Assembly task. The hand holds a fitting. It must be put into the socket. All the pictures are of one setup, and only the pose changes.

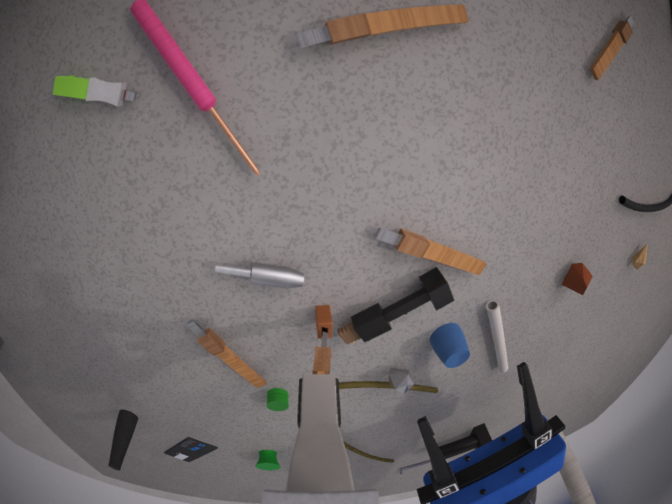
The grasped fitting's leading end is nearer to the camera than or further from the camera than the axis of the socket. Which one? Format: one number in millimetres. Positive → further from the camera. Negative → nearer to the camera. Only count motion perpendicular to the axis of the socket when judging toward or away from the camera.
1

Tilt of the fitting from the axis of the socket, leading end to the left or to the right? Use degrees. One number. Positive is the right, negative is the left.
10

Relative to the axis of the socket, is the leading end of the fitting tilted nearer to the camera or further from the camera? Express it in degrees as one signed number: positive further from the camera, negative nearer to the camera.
1
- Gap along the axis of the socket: 2 mm

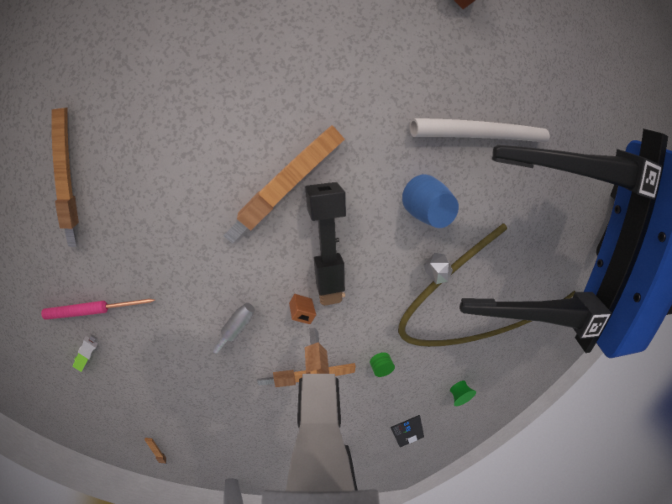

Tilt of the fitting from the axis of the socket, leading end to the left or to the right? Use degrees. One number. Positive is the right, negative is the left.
8

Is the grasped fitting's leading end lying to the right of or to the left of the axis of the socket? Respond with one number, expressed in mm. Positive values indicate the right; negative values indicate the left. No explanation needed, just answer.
4

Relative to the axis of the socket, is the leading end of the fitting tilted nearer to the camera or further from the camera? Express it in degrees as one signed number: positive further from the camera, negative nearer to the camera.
-5
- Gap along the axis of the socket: 11 mm

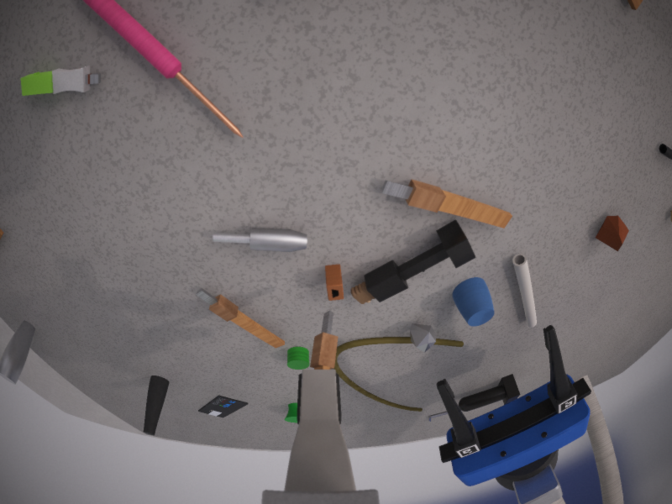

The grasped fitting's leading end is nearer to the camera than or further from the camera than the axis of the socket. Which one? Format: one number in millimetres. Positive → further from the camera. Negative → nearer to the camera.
1

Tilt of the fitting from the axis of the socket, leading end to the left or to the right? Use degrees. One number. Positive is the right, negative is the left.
11

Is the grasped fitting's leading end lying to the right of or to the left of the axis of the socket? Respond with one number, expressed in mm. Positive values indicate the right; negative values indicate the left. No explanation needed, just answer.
-4

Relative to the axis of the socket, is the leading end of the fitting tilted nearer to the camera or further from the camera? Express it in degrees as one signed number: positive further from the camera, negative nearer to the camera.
-13
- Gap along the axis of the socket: 11 mm

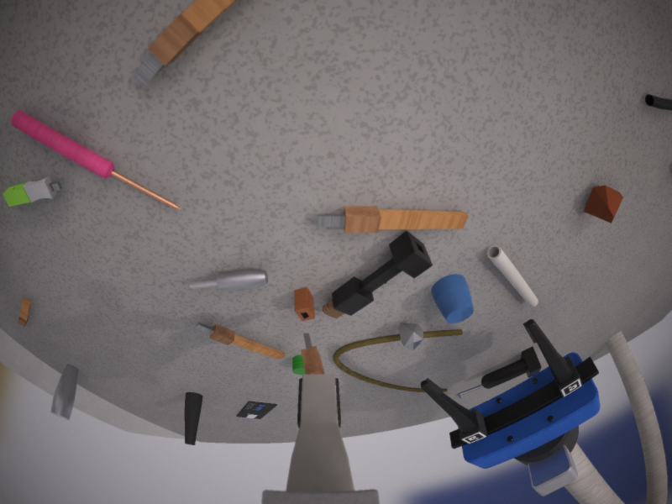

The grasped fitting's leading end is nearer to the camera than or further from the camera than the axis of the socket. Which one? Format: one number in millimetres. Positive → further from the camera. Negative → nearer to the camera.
1

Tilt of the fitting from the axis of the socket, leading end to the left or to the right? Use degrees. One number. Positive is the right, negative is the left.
-6

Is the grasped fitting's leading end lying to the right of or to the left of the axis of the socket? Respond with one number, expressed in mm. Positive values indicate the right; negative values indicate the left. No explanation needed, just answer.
1

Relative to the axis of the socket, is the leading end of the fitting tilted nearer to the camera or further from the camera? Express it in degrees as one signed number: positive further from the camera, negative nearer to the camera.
14
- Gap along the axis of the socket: 12 mm

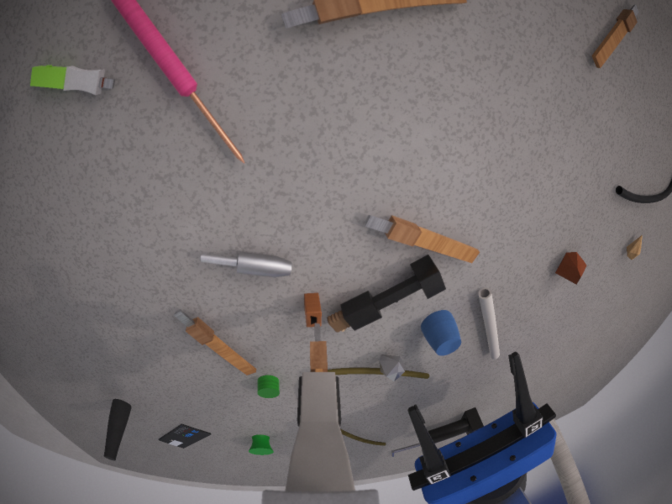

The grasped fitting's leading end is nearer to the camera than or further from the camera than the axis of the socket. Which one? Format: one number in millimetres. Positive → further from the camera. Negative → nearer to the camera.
0

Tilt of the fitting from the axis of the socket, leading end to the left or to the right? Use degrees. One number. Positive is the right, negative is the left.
5

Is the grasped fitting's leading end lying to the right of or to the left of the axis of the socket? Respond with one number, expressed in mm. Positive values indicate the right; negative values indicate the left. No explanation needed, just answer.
1

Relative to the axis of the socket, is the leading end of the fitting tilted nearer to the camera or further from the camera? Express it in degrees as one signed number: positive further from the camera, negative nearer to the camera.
-5
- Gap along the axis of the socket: 4 mm

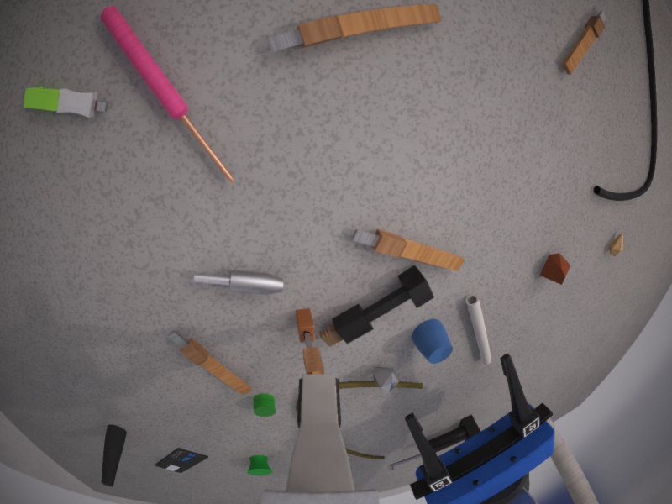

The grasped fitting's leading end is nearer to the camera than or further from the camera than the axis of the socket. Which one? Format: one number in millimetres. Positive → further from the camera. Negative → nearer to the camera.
0

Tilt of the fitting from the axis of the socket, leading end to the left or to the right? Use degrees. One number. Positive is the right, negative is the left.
0

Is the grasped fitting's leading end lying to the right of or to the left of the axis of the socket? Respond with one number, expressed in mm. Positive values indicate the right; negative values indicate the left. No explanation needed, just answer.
0

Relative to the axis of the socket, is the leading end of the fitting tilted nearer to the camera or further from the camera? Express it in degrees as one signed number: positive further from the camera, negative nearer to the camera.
0
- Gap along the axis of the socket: 1 mm
